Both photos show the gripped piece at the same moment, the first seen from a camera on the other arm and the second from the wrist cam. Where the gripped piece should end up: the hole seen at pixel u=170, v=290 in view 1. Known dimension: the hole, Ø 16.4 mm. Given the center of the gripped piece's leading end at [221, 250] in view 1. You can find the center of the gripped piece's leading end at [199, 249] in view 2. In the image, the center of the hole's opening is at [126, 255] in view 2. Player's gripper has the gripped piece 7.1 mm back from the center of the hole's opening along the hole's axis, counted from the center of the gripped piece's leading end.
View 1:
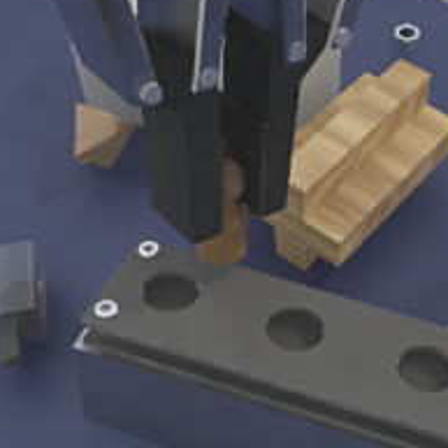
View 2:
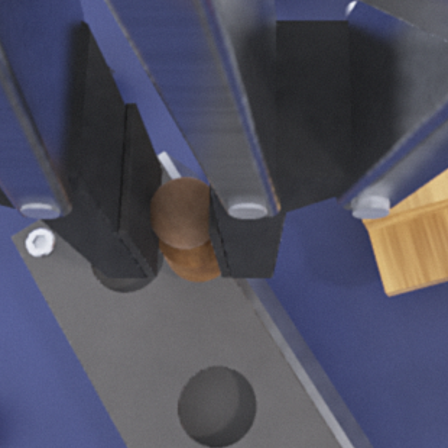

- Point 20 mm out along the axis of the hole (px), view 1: [167, 239]
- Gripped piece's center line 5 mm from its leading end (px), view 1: [221, 236]
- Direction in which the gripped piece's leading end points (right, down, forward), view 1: [-0.08, 0.76, 0.65]
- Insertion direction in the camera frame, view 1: [-0.08, 0.71, 0.70]
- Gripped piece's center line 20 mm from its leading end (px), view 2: [188, 220]
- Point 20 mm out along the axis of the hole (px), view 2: [102, 234]
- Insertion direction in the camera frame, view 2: [0.05, 0.26, 0.96]
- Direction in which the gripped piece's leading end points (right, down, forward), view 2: [0.01, 0.31, 0.95]
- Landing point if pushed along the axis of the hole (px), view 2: [204, 256]
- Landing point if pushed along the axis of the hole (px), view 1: [221, 267]
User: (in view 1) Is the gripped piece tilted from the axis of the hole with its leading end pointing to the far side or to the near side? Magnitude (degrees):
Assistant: Near side, 4 deg
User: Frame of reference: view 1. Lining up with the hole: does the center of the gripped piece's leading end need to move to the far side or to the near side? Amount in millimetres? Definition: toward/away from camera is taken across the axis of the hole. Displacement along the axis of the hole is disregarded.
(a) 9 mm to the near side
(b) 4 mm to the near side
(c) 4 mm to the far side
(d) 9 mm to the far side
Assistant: a
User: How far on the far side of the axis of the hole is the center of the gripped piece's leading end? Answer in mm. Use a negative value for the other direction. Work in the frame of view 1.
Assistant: 9
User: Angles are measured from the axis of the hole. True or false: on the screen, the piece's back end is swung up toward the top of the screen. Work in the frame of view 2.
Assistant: True
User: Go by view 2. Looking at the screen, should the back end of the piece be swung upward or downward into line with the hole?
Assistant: downward
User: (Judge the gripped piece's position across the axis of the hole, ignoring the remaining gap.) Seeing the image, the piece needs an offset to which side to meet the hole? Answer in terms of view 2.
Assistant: The left
